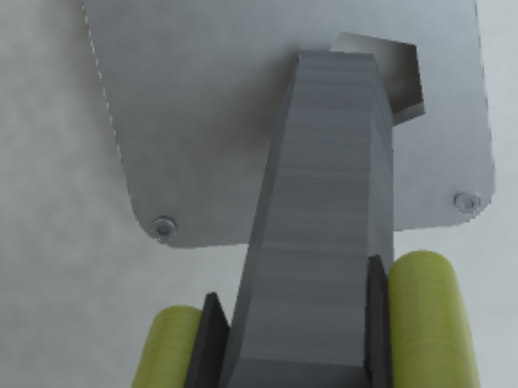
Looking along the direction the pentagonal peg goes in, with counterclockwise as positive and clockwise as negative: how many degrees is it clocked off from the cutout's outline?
7°
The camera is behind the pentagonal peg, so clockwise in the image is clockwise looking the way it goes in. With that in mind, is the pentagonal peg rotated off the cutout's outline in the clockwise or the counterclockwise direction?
It's rotated off in the counterclockwise direction.
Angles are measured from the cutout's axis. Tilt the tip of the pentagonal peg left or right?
Right
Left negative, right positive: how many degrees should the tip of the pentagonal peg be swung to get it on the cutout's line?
2°
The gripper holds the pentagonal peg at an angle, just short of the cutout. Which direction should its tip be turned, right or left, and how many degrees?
Right, 2 degrees
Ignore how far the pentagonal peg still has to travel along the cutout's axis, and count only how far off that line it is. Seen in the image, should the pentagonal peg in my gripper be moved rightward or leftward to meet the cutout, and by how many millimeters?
Rightward, 5 mm
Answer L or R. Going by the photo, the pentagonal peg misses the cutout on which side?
L
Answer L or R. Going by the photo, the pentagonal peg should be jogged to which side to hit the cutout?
R
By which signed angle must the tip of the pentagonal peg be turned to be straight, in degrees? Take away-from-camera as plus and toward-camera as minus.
+5°
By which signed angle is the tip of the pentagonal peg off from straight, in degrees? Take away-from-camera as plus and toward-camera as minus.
-5°
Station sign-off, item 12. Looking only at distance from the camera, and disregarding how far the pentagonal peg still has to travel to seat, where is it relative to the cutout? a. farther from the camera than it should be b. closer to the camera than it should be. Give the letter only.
a
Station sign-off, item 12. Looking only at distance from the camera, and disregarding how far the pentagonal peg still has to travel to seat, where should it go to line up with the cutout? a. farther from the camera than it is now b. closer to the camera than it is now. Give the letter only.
b
